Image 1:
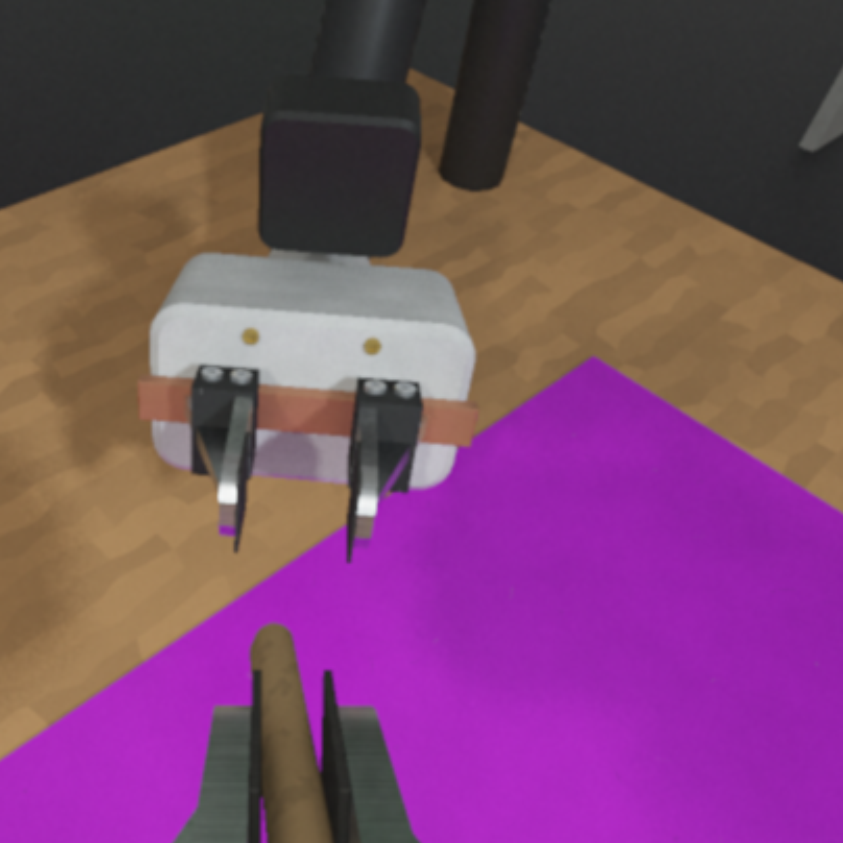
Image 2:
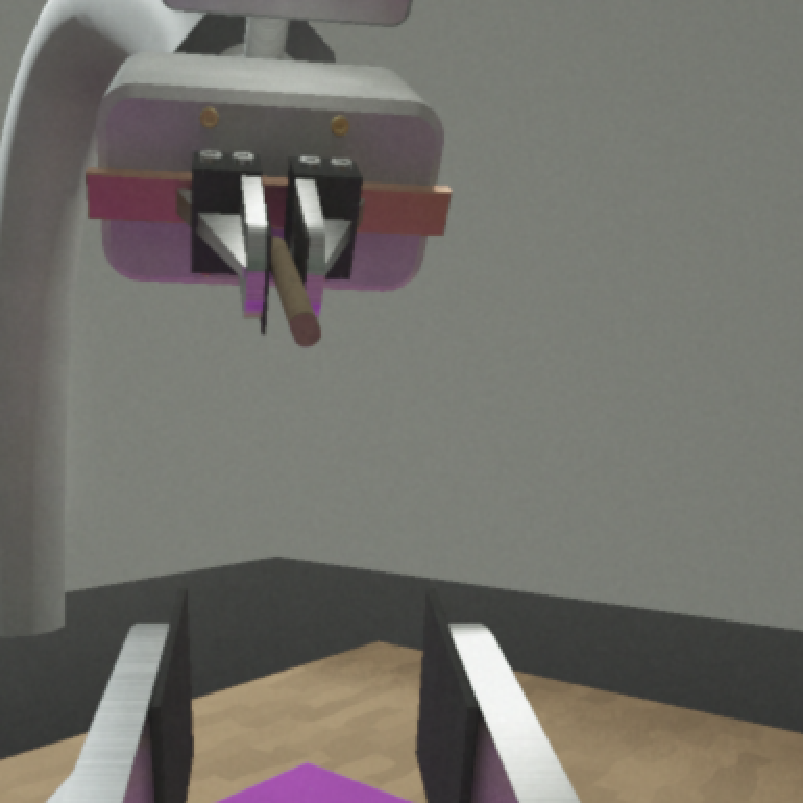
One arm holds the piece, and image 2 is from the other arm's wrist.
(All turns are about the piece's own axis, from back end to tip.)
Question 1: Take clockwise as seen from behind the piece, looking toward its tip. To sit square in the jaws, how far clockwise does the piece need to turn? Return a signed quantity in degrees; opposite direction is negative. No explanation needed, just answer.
-22.4

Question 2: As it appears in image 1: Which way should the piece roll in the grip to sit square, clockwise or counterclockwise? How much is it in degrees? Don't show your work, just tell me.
counterclockwise, 22.4°

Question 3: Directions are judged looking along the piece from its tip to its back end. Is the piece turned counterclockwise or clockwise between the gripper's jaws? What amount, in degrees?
counterclockwise, 22.4°
